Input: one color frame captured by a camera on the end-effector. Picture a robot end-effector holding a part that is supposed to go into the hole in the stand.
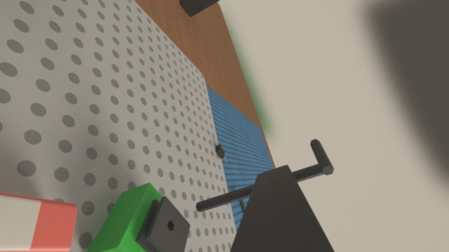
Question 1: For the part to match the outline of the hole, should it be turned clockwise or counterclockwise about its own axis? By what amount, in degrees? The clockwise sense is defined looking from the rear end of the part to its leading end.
Unclear from this view: somewhere between 17° clockwise and 21° counterclockwise. I'd look again from closer, or from another side.
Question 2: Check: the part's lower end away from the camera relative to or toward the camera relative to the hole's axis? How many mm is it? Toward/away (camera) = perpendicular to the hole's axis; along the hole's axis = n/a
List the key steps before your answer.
Leading end at (197, 207), hole at (170, 225)
Gap along the axis ≈ 15.0 mm
Pushed straight in, it lands at (174, 214)
Its miss has a component of 5.8 px away from the camera
Scale that way ≈ 1.11 px/mm
Offset = 5.8 / 1.11 = 5.2 mm
=> Away, 5.2 mm
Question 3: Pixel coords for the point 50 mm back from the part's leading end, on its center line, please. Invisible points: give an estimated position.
(287, 179)
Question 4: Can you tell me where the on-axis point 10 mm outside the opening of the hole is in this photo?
(186, 220)
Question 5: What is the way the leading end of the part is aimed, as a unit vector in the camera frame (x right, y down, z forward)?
[-0.88, 0.37, 0.29]
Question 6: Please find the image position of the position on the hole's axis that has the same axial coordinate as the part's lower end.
(195, 218)
